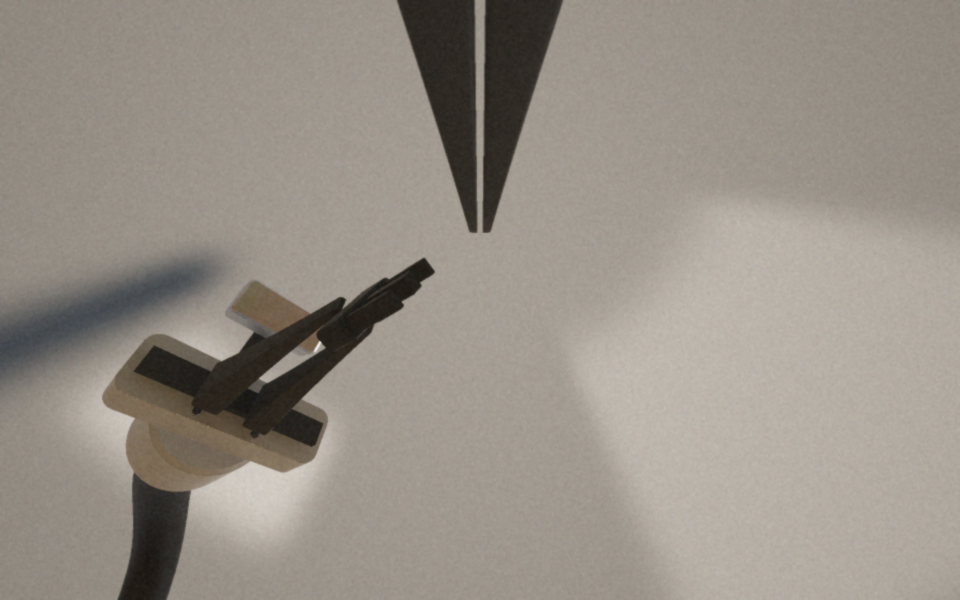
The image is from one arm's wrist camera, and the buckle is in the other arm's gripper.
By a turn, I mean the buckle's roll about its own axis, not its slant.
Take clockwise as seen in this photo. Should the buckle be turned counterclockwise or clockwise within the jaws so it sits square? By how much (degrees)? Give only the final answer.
19.7° counterclockwise

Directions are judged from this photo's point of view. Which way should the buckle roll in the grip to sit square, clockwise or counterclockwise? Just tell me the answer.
counterclockwise

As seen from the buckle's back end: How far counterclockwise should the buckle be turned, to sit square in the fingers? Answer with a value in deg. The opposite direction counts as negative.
-19.7

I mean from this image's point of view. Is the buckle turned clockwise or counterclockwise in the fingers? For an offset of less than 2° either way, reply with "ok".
clockwise
